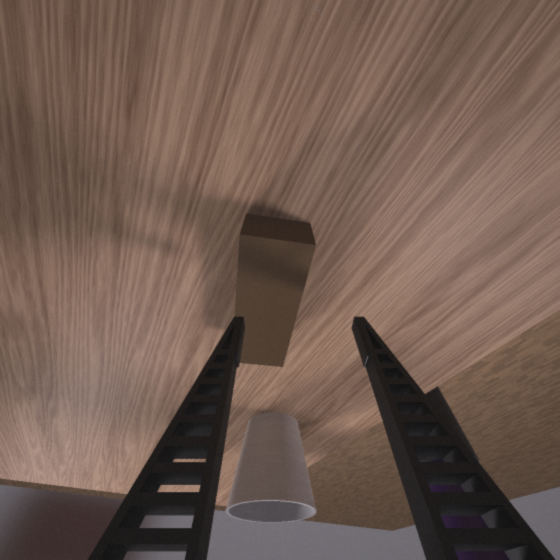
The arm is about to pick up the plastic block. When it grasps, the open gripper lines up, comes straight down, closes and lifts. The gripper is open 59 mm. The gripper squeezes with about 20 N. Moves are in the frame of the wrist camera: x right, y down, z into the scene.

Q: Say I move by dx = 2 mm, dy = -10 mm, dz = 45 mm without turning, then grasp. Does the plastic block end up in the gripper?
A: No

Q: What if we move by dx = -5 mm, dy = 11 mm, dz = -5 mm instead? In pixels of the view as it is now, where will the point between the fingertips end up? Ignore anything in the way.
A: (290, 344)

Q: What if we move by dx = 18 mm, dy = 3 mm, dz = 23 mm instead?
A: (324, 321)

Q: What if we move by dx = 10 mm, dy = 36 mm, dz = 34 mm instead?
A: (308, 366)

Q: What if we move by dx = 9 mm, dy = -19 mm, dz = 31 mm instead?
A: (309, 286)

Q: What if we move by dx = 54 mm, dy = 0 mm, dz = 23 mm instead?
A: (379, 316)
